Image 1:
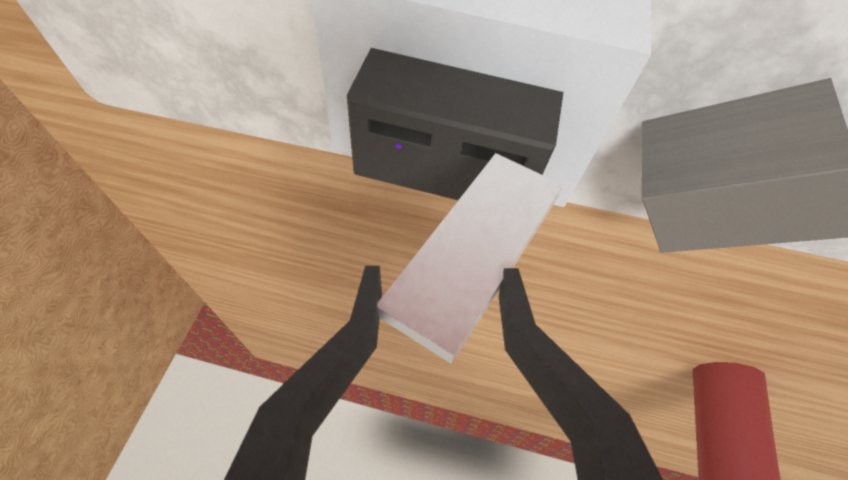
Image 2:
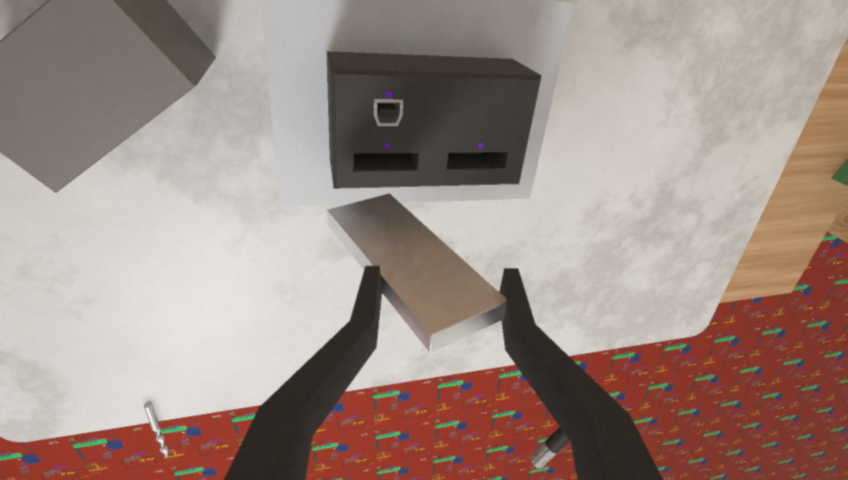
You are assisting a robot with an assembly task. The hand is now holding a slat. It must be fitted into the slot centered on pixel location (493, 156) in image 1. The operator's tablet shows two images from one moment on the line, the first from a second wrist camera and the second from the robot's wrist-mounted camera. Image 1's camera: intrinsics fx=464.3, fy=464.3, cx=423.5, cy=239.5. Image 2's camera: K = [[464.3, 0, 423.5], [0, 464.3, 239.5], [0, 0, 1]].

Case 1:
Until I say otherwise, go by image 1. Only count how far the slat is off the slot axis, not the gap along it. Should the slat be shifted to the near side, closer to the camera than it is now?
No
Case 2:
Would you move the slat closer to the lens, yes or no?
No
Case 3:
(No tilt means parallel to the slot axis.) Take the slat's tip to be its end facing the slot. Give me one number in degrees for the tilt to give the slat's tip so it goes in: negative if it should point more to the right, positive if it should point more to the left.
+19°
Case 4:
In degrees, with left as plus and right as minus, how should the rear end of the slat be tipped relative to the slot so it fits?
-19°
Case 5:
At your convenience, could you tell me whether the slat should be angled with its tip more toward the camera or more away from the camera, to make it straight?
Toward
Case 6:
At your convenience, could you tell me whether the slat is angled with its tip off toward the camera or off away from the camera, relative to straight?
Away
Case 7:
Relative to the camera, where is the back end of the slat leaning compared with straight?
Toward the camera
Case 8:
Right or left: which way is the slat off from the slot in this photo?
It's off to the right.
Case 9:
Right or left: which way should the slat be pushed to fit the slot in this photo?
It should be pushed to the left.
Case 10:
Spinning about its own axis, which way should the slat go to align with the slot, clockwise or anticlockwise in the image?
It should go clockwise.
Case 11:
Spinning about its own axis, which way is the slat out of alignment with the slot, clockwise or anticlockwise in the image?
It's out anticlockwise.
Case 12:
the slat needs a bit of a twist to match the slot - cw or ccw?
cw
